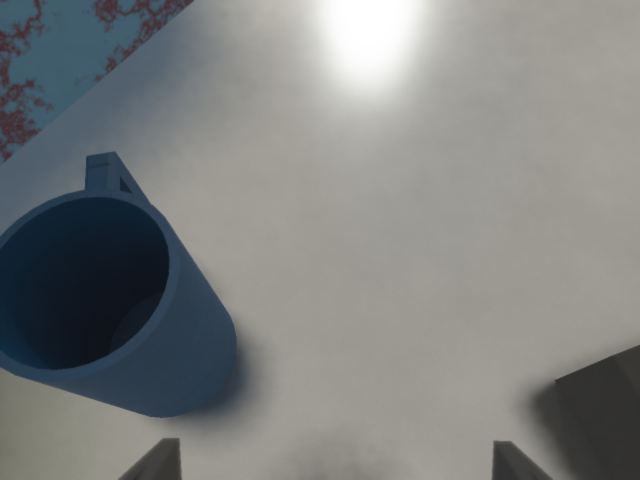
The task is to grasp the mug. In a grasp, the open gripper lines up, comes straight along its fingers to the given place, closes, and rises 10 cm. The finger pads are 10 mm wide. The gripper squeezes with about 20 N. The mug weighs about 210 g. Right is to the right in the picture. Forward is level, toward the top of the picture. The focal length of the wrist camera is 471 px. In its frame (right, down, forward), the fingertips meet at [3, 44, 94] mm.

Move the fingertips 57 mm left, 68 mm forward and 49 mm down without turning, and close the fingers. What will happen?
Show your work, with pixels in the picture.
Open fingertips: [89, 256] and [260, 256]
Their height above the table: 92 mm
Way in: clear.
The fingers overlap it by 14 mm from their tips.
Width at the pads: 6 mm
Once gripped, the pads press on it about 10° from head-on.
Weight: about 210 g
Center of mass: [139, 309]
The pads can hold that.
Answer: It's held firmly, and lifts cleanly.

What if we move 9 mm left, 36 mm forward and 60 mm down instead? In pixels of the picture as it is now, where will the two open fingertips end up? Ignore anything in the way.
[218, 351] and [396, 352]

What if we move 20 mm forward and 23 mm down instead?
[216, 378] and [453, 379]
